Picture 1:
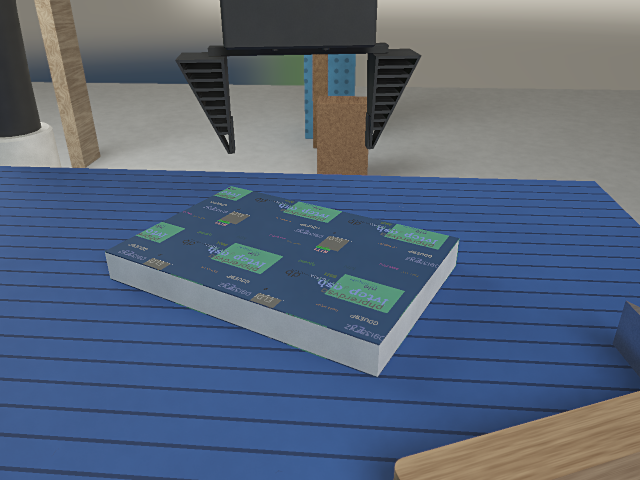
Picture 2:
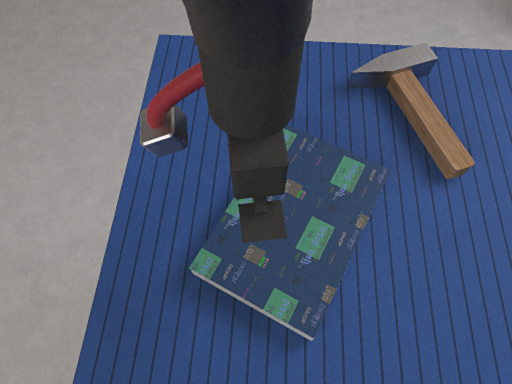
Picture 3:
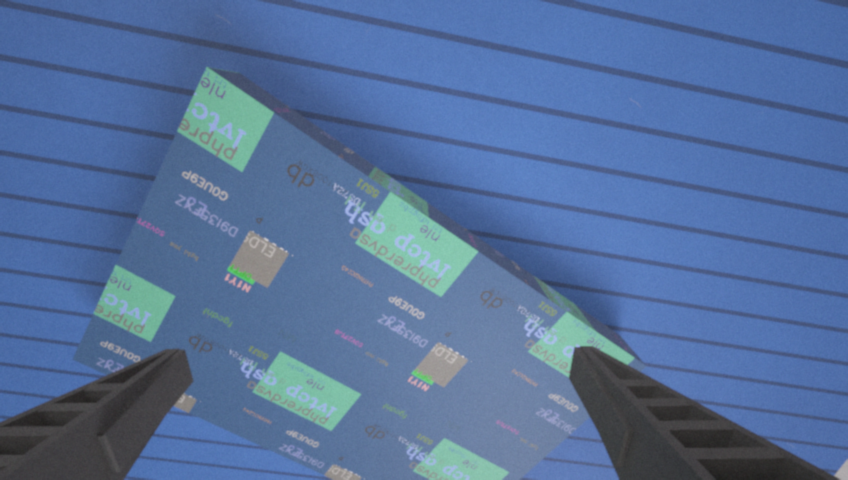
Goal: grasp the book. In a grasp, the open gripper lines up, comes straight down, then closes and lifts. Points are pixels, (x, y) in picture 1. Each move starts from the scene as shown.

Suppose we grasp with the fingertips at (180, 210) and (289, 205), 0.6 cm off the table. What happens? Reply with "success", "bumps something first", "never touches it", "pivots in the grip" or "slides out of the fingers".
slides out of the fingers

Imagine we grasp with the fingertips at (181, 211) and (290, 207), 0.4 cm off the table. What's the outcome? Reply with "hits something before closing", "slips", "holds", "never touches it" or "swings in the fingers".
slips
